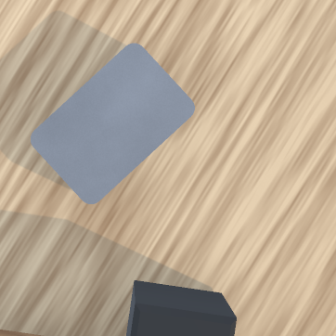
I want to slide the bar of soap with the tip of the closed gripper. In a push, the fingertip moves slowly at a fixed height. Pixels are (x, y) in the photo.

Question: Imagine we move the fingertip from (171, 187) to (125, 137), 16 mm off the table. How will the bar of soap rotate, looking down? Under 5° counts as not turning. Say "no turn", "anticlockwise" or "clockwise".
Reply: no turn
